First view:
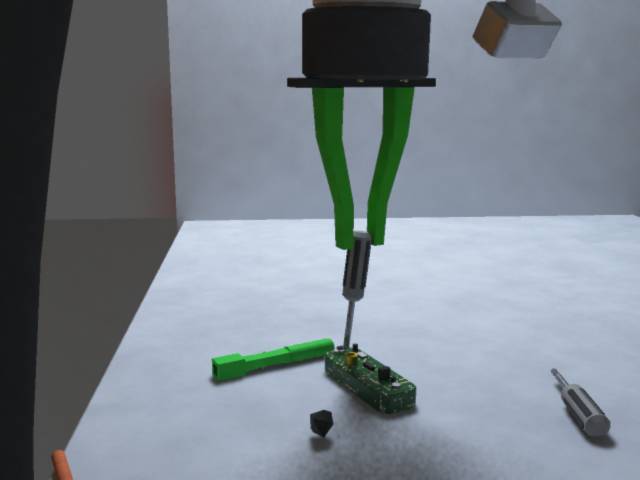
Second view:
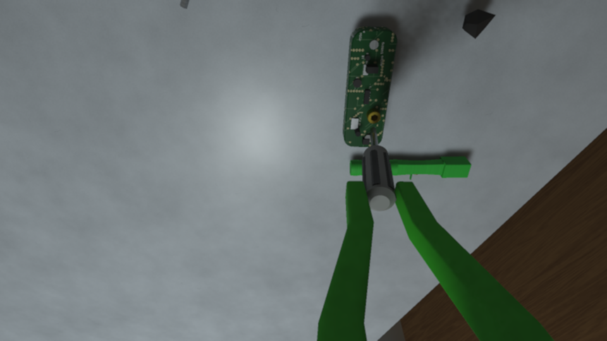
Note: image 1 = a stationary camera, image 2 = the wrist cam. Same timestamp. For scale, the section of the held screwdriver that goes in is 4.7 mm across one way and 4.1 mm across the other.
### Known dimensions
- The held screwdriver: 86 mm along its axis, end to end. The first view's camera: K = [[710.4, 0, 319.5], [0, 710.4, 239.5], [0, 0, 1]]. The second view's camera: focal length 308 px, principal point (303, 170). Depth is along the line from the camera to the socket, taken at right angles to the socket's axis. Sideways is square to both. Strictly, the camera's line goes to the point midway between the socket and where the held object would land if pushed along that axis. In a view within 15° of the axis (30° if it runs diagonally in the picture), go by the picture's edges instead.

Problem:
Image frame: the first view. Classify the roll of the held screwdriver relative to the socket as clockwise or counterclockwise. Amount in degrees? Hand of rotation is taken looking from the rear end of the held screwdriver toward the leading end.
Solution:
Can't tell exactly from this view: probably between 7° clockwise and 29° counterclockwise. A closer look or another angle would help.

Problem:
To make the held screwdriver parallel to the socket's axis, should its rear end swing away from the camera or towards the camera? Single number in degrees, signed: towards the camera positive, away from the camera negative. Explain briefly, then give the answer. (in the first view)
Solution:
If it were straight, the held screwdriver would be seen about 68° from end-on
It's seen about 72° from end-on
Its rear end leans 72 - 68 = 4° away from the camera, so its leading end points towards the camera
Answer: +4

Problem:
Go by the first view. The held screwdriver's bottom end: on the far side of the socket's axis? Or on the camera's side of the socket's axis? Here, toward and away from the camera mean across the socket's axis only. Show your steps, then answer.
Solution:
The first view: leading end at (346, 347), socket at (351, 354)
The second view: leading end at (373, 129), socket at (374, 117)
Let g be the gap along the axis, d the offset away from the first view's camera, and s the offset to the right in the first view
s ≈ -4.0 mm
In the first view it looks 4.7 mm out along the axis: 0.93 g + 0.38 d = 4.7
In the second view it looks -4.0 mm across the axis (right is positive): -0.85 d - 0.52 s = -4.0
Solving: g = 2.1 mm, d = 7.2 mm
Answer: Far side

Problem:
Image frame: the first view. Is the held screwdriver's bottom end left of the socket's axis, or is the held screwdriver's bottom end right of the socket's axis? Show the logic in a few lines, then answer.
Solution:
Leading end at (346, 347), socket at (351, 354)
Gap along the axis ≈ 2.2 mm
Pushed straight in, it lands at (346, 350)
Its miss has a component of 5.6 px left
Scale that way ≈ 1.39 px/mm
Offset = 5.6 / 1.39 = 4.0 mm
Answer: Left

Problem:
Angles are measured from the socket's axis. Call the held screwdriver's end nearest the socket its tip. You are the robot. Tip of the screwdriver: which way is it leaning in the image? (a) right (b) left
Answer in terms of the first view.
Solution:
b
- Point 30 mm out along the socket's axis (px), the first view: (352, 314)
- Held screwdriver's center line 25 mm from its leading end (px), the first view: (350, 314)
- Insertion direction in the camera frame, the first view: [0.00, 0.97, 0.23]
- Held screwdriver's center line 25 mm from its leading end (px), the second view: (374, 145)
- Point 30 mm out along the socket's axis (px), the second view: (382, 136)
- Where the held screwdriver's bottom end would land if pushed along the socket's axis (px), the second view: (372, 128)
